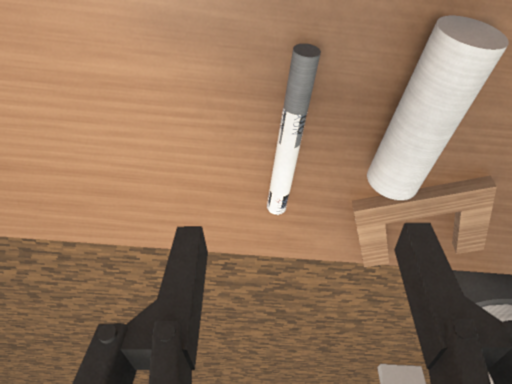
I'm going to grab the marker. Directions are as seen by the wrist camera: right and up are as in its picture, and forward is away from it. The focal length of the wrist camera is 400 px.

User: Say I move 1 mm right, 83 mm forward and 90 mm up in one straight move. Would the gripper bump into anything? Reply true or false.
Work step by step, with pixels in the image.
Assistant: Path of the gripper's tip: [301, 238] to [285, 51]
Height above the table: 148 mm to 25 mm
Nothing is in the way.
Answer: false

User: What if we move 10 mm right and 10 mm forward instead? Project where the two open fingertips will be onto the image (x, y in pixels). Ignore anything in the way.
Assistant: [237, 236] and [417, 233]

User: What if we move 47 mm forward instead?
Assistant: [218, 227] and [360, 225]

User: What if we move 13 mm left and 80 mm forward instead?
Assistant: [199, 221] and [318, 219]
